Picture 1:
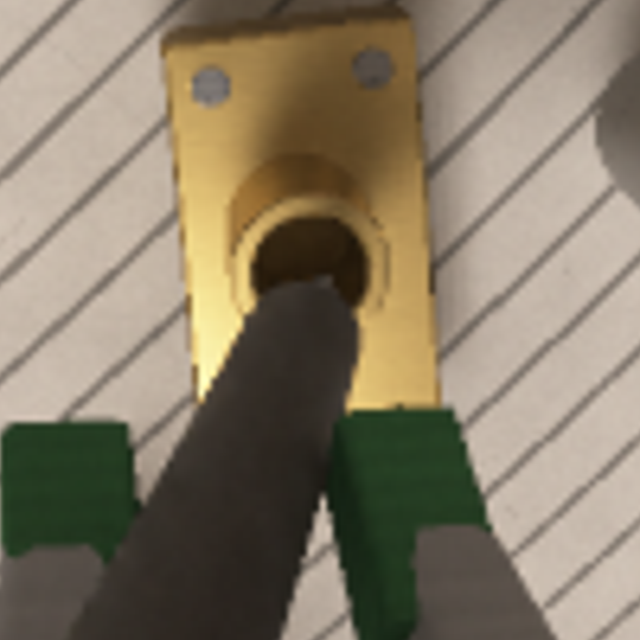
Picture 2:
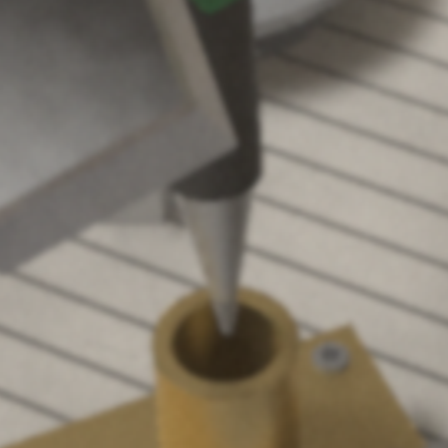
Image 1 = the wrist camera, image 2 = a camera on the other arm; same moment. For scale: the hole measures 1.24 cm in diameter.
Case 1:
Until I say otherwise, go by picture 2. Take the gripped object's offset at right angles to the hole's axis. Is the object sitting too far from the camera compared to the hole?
No

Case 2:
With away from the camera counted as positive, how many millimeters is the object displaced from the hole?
-1 mm

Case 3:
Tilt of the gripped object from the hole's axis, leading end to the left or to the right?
right

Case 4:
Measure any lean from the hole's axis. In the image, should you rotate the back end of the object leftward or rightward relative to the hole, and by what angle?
Rightward, 2°

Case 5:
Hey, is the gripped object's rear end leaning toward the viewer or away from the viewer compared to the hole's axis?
away

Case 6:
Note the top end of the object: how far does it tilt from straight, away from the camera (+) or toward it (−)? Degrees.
9°
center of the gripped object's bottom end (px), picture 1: [324, 280]
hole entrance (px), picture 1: [310, 273]
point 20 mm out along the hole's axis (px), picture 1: [324, 325]
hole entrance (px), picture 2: [225, 339]
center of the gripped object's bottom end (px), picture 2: [228, 330]
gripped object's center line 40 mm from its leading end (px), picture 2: [200, 33]
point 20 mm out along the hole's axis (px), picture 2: [220, 222]
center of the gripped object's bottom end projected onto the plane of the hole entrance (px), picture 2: [228, 347]
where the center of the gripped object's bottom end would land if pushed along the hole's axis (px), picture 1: [322, 273]
